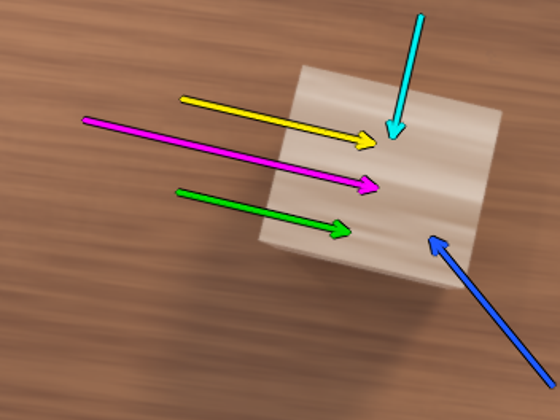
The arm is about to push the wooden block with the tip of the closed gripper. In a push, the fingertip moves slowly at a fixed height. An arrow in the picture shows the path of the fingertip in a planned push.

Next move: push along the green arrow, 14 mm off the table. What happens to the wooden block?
It slides, and turns counterclockwise by about 30° (seen from above).
